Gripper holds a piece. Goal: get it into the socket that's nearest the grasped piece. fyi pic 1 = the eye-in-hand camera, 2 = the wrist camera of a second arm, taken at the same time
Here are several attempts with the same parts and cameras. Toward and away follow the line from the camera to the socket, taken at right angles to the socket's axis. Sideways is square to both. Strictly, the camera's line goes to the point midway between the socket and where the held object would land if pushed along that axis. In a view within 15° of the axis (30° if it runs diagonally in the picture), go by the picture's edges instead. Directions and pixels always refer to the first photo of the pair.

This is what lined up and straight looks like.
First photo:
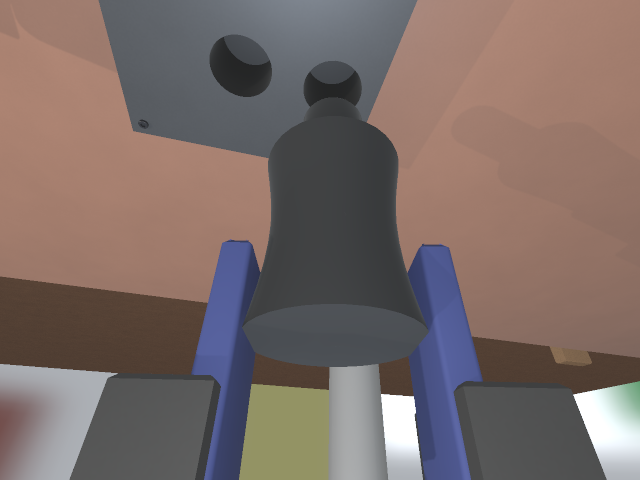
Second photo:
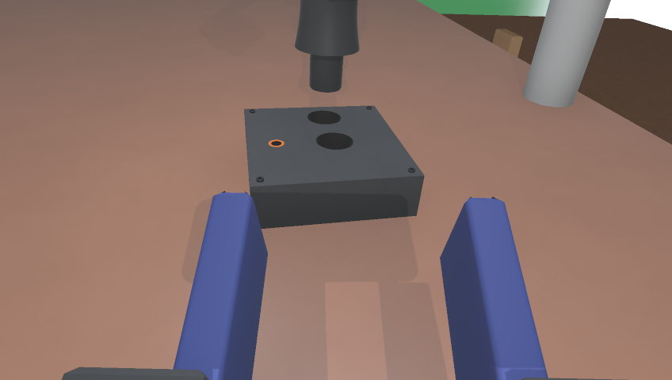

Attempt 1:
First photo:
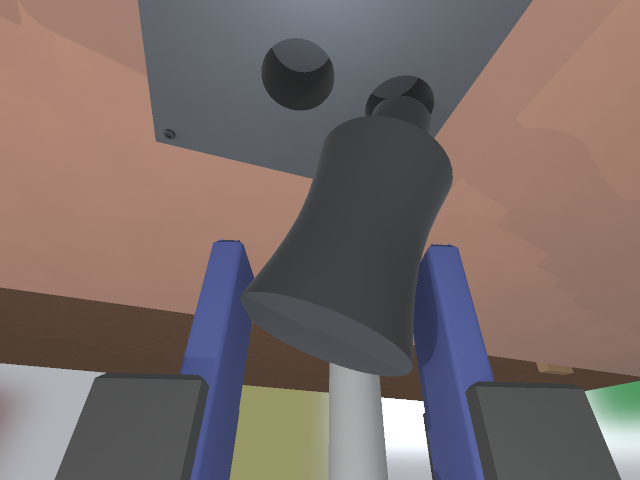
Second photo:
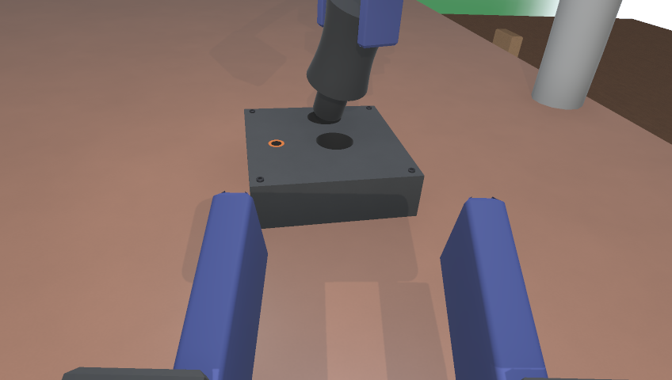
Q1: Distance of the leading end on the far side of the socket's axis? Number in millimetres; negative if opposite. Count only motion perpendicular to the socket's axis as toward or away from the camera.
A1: 3.1

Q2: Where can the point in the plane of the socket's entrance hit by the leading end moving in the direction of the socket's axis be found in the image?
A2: (399, 116)

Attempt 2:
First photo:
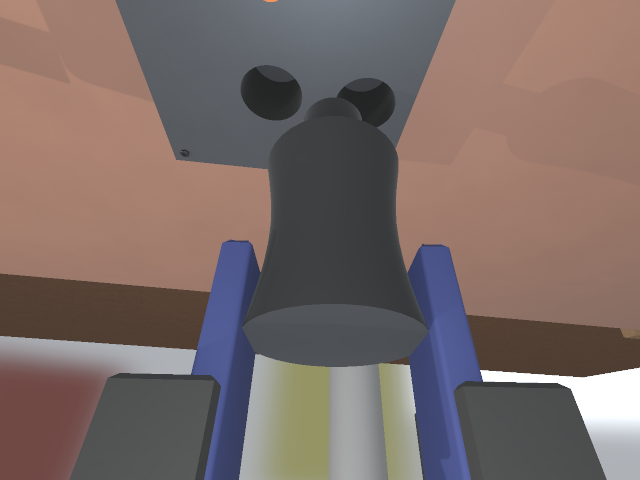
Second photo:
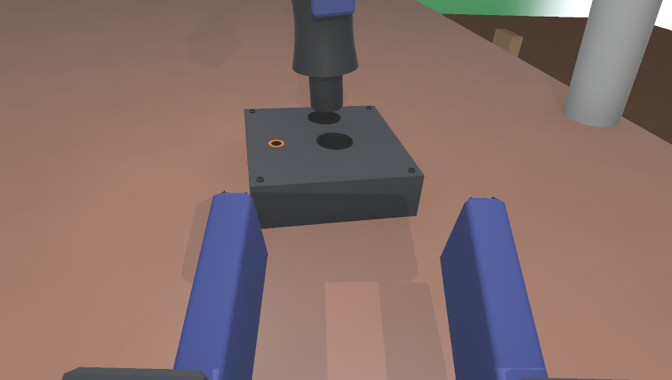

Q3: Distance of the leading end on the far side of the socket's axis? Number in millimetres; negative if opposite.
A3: -3.3

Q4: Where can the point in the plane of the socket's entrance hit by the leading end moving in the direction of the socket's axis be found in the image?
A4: (333, 100)

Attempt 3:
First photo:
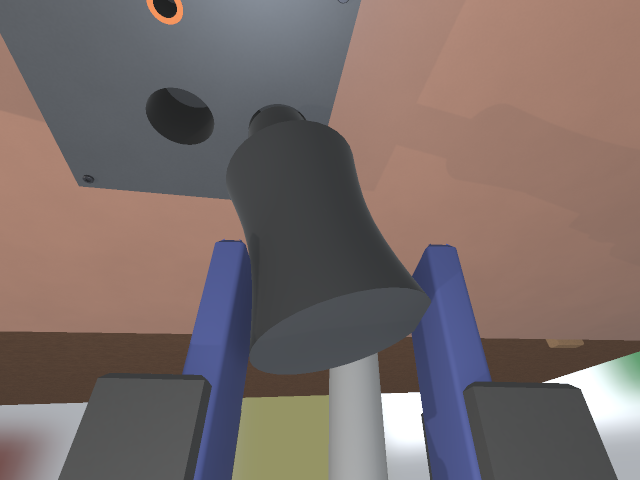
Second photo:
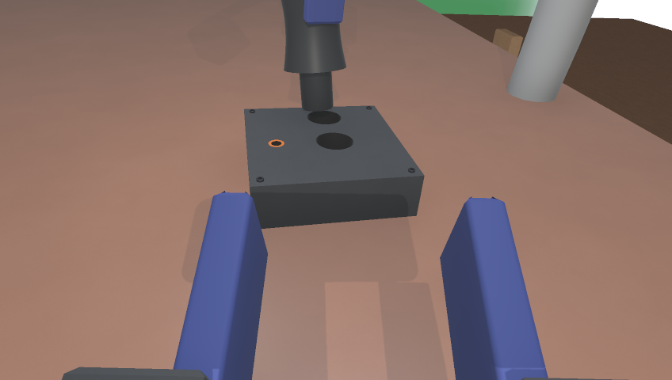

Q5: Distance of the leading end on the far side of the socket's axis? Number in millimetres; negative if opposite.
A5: -5.0

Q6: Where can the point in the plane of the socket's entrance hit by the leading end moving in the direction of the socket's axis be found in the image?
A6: (277, 120)

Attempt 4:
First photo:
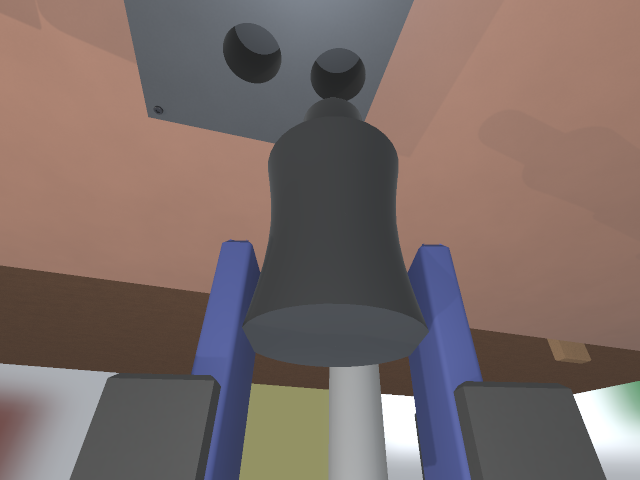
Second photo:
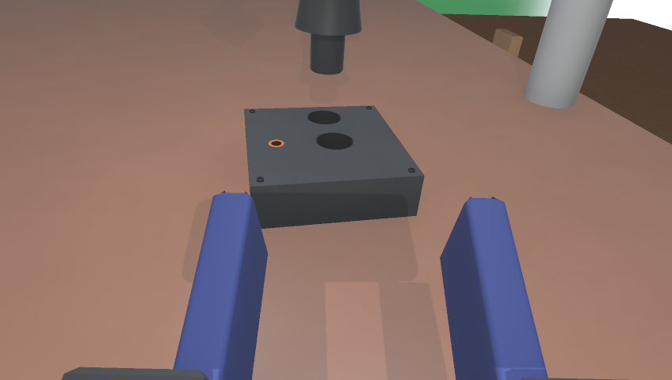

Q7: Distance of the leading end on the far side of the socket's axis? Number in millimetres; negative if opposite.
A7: -1.0

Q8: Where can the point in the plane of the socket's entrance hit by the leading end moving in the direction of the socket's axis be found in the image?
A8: (332, 75)
